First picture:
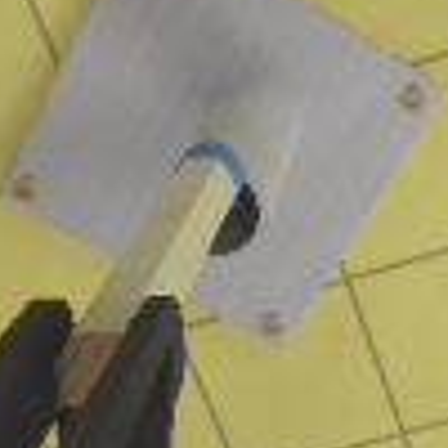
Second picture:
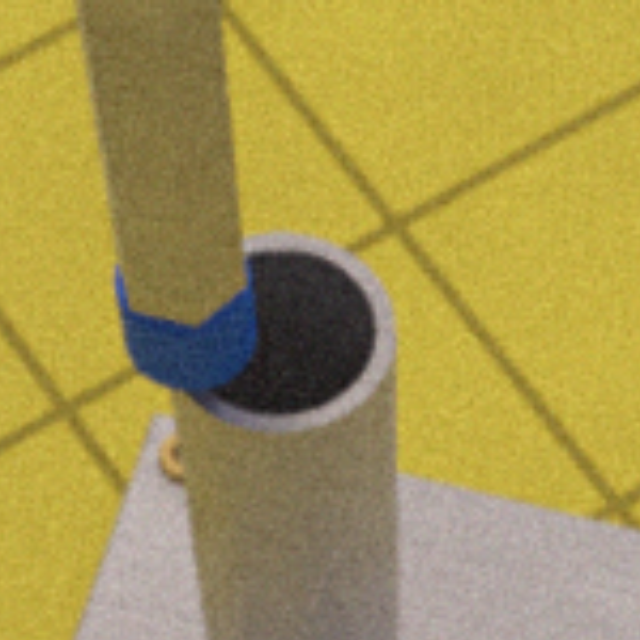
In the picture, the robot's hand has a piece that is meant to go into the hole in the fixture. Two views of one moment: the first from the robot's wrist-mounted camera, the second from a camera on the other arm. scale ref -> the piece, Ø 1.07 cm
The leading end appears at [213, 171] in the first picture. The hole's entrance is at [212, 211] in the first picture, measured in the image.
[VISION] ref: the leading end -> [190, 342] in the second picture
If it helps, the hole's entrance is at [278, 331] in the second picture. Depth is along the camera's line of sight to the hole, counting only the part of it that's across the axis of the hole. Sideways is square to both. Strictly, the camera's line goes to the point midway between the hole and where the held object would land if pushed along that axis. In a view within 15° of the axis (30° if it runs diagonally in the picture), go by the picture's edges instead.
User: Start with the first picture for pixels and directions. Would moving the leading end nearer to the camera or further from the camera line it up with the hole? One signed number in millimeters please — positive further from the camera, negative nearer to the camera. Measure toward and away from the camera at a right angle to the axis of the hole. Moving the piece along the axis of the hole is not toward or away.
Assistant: 6.6
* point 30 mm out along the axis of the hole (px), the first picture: [179, 275]
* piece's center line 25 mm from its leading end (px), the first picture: [186, 219]
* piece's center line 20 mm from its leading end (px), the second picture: [169, 175]
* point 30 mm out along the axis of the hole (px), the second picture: [258, 68]
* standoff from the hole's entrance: 0.4 mm
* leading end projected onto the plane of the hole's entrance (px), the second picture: [191, 345]
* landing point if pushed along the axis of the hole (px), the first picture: [213, 170]
